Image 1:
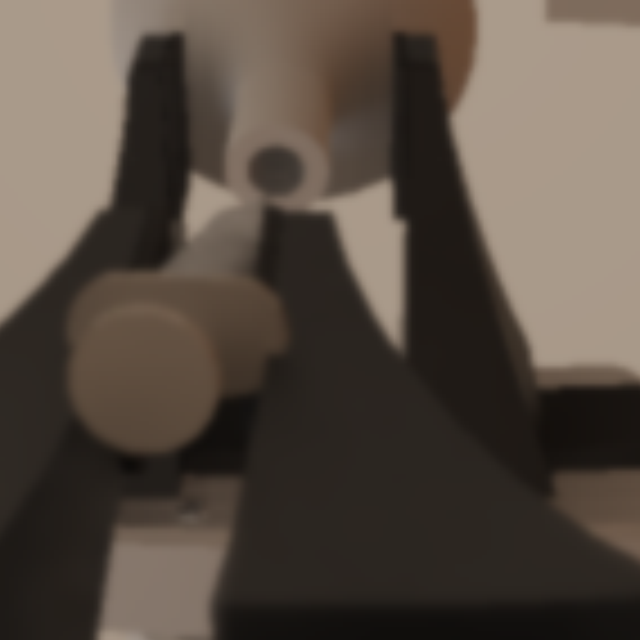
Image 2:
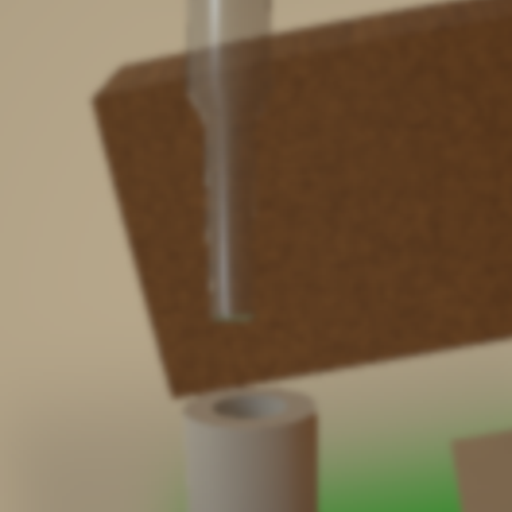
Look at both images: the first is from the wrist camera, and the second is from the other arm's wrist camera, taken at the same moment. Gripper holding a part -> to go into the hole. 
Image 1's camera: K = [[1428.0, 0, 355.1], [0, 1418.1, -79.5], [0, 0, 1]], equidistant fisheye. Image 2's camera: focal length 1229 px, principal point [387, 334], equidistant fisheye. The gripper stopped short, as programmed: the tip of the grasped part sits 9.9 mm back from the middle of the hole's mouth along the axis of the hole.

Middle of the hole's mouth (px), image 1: [276, 171]
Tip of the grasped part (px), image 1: [262, 214]
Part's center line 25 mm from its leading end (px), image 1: [240, 245]
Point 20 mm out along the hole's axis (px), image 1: [267, 243]
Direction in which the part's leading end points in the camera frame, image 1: [0.04, 0.06, 1.00]
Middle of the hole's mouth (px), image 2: [250, 406]
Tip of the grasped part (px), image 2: [232, 317]
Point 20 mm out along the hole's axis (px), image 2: [244, 218]
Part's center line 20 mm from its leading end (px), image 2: [230, 128]
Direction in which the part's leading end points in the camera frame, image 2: [0.03, 0.99, -0.10]
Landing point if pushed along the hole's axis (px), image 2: [236, 410]
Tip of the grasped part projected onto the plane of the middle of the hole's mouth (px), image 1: [266, 179]

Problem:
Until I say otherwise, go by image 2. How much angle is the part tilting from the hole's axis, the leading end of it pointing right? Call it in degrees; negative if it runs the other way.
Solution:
-1

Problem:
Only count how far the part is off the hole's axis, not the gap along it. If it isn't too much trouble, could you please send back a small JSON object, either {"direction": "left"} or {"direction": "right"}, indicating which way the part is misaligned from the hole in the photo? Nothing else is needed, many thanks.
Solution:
{"direction": "left"}

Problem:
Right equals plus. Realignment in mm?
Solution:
1 mm

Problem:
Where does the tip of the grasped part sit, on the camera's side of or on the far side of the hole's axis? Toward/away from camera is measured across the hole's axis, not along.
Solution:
Camera's side

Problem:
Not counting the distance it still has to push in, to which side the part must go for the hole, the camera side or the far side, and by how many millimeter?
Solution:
To the far side, 1 mm.

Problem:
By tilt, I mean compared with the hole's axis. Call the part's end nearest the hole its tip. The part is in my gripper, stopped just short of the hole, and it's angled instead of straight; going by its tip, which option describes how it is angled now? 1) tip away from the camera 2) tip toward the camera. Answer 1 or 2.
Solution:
2

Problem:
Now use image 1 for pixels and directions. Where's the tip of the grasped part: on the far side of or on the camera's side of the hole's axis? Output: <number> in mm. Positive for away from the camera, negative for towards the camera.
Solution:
1

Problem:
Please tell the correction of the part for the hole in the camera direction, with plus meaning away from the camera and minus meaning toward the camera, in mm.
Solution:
-1 mm

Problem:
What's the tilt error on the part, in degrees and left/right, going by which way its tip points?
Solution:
5° right

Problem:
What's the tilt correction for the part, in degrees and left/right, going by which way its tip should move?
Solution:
5° left

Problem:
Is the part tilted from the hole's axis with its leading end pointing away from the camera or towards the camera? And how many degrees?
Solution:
20° away

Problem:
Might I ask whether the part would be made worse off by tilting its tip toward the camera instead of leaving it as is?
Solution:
No
